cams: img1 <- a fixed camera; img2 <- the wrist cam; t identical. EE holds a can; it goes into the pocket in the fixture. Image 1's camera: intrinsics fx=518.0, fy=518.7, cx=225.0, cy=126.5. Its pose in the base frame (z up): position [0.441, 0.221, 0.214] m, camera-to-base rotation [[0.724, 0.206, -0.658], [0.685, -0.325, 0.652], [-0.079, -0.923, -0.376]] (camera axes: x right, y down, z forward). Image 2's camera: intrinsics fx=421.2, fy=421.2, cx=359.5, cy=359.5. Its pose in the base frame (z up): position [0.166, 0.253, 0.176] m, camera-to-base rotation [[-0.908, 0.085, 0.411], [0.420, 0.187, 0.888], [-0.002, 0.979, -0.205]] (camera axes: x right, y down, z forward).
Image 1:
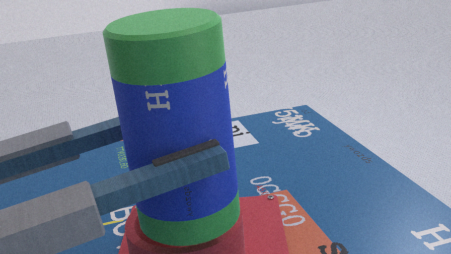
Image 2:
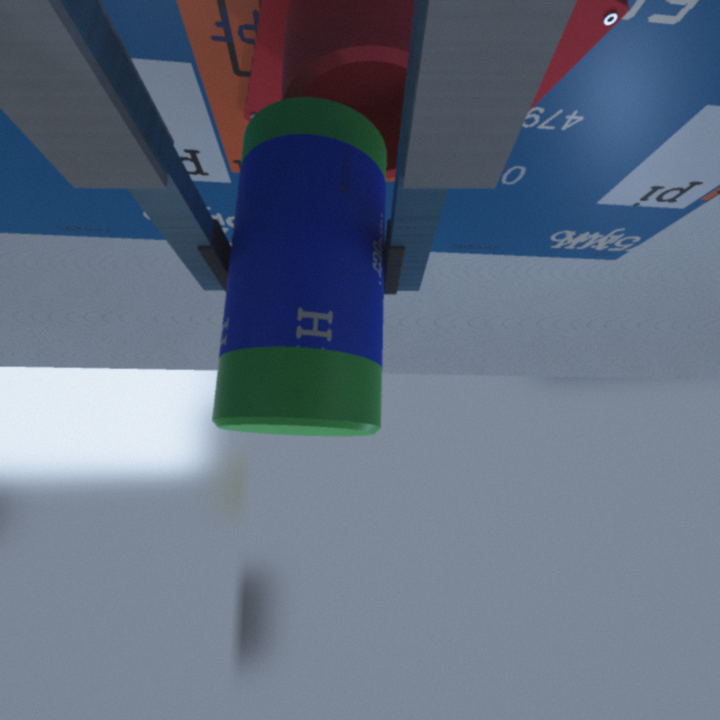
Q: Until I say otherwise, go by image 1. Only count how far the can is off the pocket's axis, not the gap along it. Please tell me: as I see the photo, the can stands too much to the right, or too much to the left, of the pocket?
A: Too much to the right

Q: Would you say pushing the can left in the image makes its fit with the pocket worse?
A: No

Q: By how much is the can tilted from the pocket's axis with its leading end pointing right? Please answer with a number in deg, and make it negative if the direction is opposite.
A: 1

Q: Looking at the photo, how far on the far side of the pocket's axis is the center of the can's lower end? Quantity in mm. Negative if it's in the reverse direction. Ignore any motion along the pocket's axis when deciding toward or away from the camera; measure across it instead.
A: -20.8

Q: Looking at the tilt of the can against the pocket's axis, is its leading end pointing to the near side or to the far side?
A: far side

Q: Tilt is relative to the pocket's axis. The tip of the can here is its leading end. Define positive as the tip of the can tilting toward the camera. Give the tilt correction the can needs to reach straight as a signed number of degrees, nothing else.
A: 2
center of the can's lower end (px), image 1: (190, 216)
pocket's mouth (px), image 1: (183, 218)
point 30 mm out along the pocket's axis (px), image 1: (178, 174)
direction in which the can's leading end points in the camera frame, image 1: [0.09, 0.91, 0.41]
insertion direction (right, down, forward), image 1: [0.08, 0.92, 0.38]
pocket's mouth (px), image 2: (368, 126)
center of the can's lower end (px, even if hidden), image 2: (316, 151)
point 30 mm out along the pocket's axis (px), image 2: (368, 191)
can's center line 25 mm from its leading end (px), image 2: (312, 206)
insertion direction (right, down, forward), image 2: [0.00, -0.98, 0.21]
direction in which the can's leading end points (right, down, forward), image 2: [0.03, -0.97, 0.23]
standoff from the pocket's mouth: 13.0 mm
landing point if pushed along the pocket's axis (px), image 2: (317, 123)
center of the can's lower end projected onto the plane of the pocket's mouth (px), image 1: (192, 236)

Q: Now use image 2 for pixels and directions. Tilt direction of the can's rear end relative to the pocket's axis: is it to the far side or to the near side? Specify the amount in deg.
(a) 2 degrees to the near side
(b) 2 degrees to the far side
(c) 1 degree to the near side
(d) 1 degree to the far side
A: a

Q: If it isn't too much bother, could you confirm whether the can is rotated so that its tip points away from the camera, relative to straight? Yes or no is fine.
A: Yes
